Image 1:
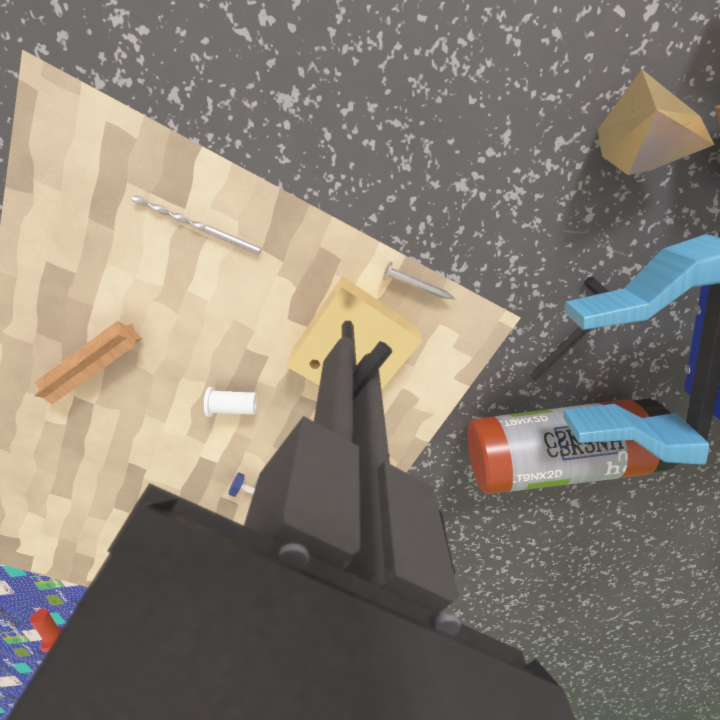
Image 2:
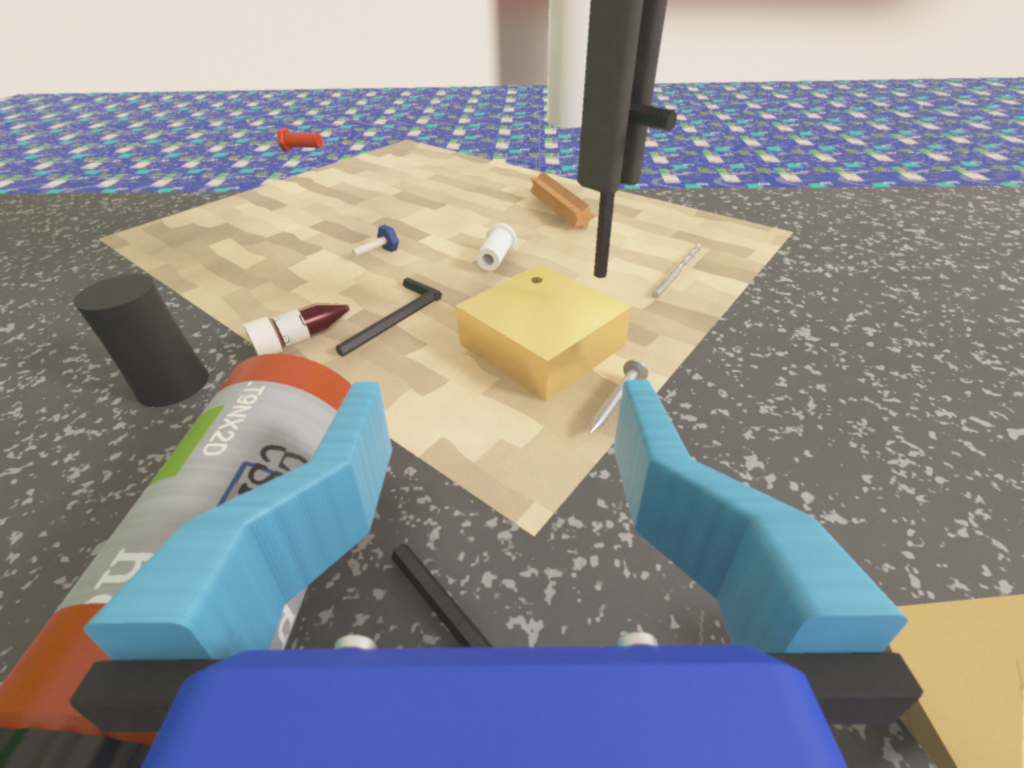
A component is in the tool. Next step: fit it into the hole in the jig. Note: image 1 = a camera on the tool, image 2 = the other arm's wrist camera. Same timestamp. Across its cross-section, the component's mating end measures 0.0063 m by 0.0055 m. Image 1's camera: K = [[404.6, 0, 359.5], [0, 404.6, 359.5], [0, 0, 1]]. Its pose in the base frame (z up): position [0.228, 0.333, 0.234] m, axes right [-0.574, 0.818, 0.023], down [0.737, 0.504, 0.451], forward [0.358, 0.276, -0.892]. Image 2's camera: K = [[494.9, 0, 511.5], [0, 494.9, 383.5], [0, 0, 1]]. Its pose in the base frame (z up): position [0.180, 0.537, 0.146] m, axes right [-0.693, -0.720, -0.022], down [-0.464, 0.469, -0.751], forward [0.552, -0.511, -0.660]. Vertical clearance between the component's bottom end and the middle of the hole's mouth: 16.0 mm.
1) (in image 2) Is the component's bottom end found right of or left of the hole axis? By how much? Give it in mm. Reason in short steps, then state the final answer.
Leading end at (600, 275), hole at (536, 280)
Gap along the axis ≈ 16.0 mm
Pushed straight in, it lands at (596, 306)
Its miss has a component of 61.7 px right
Scale that way ≈ 2.11 px/mm
Offset = 61.7 / 2.11 = 29.2 mm
=> right, 29.2 mm
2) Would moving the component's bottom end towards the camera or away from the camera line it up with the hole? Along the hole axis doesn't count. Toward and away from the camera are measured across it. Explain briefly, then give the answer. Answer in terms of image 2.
Image 2: leading end at (600, 275), hole at (536, 280)
Image 1: leading end at (347, 325), hole at (314, 364)
Let g be the gap along the axis, d the offset away from image 2's camera, and s the offset to the right in image 2
s ≈ 29.2 mm
In image 2 it looks 2.0 mm out along the axis: 0.87 g + 0.49 d - 0.03 s = 2.0
In image 1 it looks 13.4 mm across the axis (right is positive): -0.96 d - 0.28 s = 13.4
Solving: g = 16.0 mm, d = -22.5 mm
=> away
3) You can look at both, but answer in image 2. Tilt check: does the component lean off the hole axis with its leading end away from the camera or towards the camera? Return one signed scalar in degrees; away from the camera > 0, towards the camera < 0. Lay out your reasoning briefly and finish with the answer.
Leading end at (600, 275)
30 mm back along its center line: (606, 207)
If it were straight, that would be at (607, 207)
The difference has a component of 0.5 px towards the camera
At about 1.0 px/mm, that's 0.5 / 1.0 = 0.5 mm
Its rear end leans asin(0.5 / 30) = 1° that way, so its leading end points away from the camera
=> 1
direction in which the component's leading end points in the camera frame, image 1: [-0.04, -0.46, 0.89]
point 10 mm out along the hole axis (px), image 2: (536, 261)
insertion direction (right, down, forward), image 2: [0.02, 0.75, 0.66]
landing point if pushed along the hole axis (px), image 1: (347, 314)
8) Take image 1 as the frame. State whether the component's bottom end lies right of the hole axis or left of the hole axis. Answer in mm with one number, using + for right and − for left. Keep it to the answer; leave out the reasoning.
15.8
